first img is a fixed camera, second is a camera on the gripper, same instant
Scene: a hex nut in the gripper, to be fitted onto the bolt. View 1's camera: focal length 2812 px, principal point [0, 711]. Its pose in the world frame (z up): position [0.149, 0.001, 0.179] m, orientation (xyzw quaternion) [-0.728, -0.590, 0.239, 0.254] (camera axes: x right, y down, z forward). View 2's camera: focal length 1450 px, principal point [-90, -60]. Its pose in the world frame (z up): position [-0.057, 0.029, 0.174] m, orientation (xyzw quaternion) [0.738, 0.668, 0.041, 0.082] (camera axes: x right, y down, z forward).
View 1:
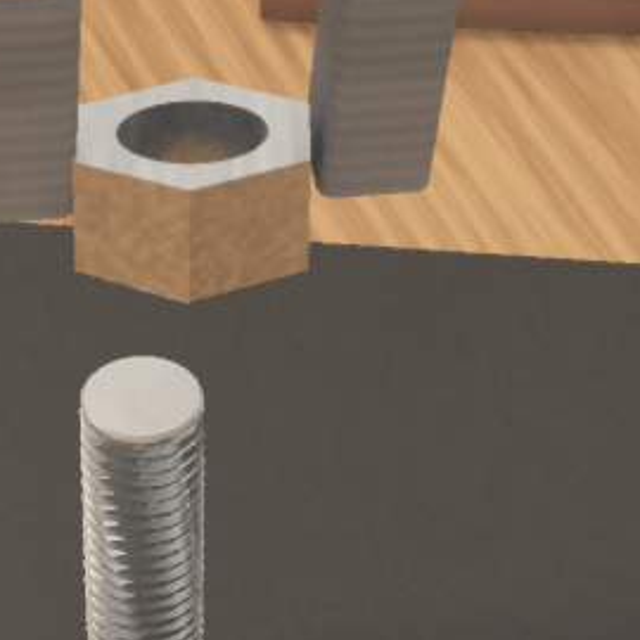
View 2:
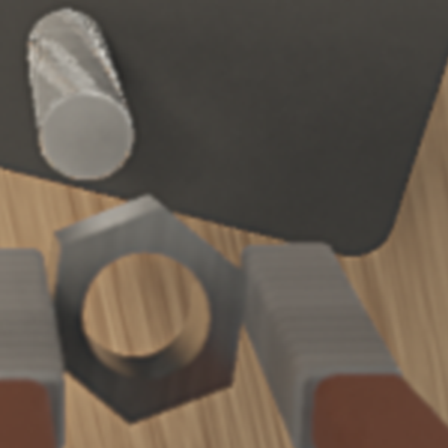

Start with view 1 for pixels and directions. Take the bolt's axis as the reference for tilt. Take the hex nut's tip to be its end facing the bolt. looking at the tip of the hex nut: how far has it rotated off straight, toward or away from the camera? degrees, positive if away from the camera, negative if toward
-14°
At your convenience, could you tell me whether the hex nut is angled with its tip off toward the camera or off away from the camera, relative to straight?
Toward
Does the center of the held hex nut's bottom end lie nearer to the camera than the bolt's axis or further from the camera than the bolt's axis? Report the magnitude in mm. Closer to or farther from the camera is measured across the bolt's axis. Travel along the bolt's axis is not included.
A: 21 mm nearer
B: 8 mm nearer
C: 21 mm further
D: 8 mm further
B
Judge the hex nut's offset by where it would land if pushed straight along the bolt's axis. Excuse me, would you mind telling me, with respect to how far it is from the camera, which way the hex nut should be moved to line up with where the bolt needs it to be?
Farther from the camera
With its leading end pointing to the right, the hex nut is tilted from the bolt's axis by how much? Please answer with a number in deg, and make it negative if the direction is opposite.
0
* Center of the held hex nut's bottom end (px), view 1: [192, 244]
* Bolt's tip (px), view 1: [141, 395]
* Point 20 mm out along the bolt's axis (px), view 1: [139, 192]
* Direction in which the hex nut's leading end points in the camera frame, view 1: [0.04, 0.81, 0.58]
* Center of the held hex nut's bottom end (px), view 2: [133, 296]
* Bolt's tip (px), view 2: [86, 136]
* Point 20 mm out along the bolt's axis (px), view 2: [102, 205]
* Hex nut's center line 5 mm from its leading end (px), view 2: [140, 307]
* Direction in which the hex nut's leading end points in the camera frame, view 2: [0.02, 0.06, 1.00]
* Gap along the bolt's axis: 21 mm
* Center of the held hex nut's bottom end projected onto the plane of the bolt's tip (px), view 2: [112, 211]
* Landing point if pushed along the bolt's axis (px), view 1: [191, 463]
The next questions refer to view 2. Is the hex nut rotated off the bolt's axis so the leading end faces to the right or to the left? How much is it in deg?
Left, 5 degrees
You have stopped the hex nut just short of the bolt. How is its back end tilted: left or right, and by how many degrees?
Right, 5°
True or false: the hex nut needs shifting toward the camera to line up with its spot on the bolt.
True
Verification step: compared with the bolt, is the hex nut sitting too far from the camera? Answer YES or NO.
YES
